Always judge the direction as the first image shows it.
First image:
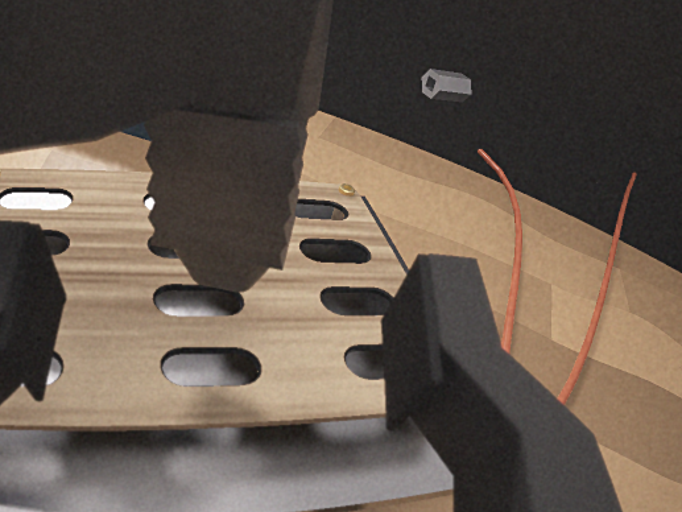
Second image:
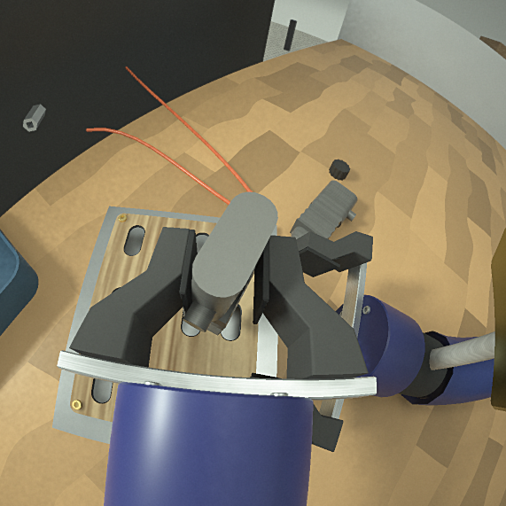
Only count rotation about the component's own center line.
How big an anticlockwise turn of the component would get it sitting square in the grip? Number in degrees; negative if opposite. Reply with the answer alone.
23
